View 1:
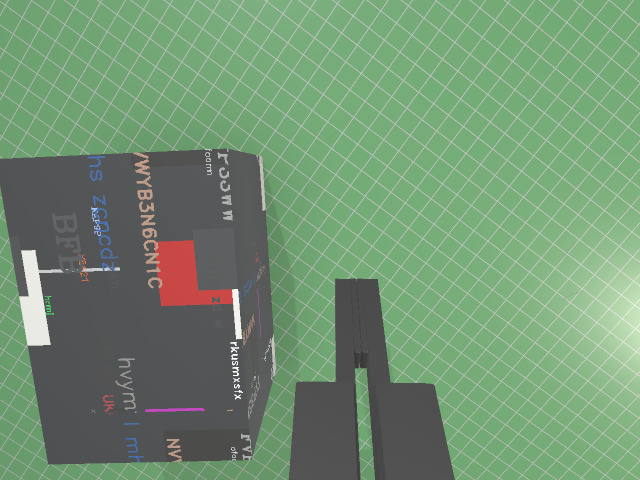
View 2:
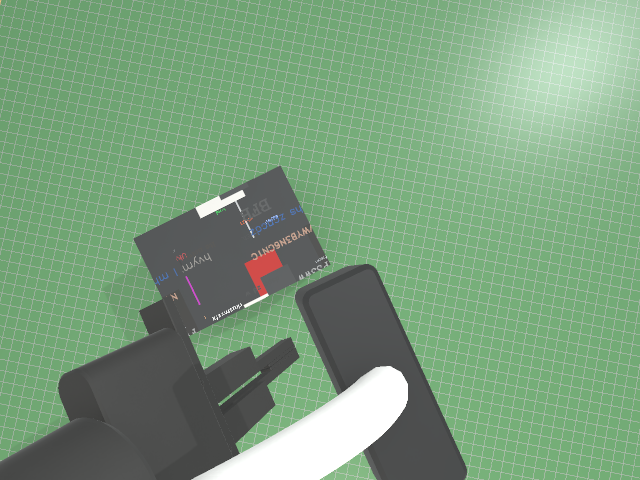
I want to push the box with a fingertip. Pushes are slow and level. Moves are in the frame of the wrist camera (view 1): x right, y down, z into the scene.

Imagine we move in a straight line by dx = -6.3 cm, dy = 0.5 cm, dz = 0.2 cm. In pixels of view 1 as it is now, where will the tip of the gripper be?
(186, 298)

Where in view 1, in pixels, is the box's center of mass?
(169, 289)

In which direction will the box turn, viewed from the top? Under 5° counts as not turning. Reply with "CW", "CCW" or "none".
none

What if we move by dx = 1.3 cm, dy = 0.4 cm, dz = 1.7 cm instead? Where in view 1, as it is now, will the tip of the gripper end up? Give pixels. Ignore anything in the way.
(383, 291)

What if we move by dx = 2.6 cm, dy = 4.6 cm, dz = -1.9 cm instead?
(442, 434)

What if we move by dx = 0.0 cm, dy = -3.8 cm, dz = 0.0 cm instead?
(355, 183)

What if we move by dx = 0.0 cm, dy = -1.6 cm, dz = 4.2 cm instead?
(347, 241)

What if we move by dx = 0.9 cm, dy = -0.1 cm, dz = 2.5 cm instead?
(370, 276)

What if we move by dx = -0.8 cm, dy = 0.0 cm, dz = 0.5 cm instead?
(334, 284)

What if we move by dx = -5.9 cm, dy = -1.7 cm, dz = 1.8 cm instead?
(208, 240)
